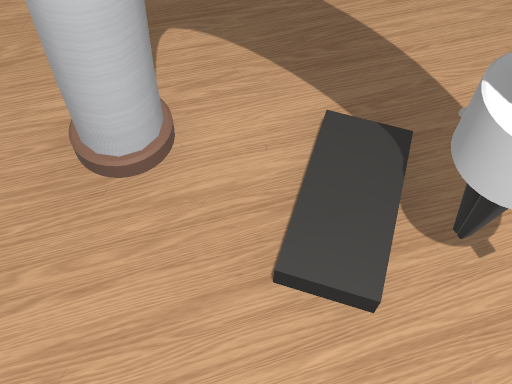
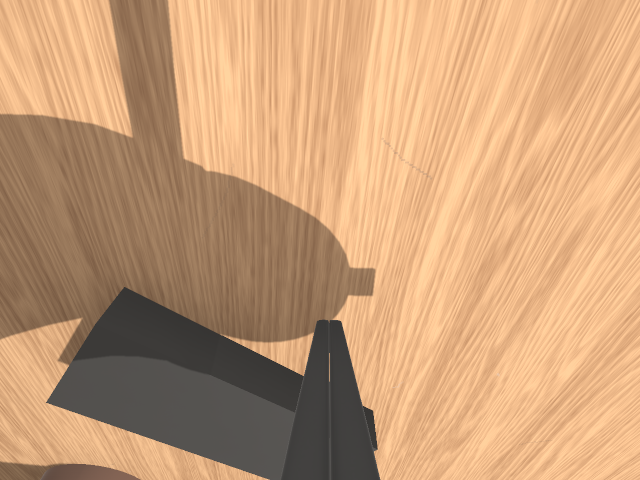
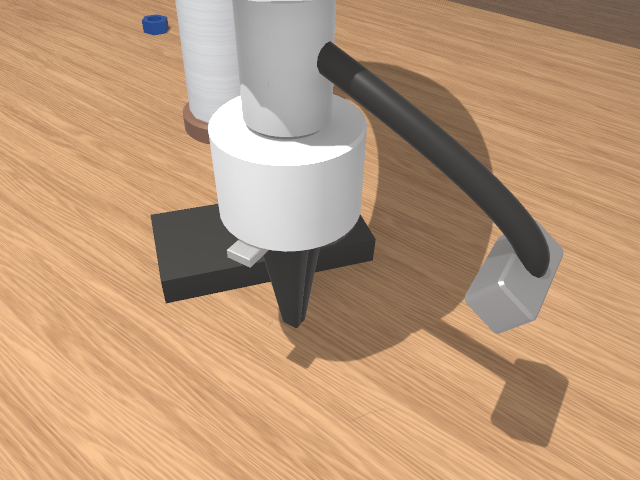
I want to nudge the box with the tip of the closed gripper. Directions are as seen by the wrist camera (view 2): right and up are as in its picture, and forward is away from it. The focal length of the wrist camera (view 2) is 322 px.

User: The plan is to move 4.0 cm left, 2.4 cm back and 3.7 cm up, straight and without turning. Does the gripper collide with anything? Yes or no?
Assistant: No

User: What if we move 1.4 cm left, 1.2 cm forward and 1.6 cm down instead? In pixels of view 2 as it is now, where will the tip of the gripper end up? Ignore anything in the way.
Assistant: (300, 352)

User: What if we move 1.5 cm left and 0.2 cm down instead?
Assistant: (295, 330)

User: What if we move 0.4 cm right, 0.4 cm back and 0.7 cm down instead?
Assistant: (338, 345)
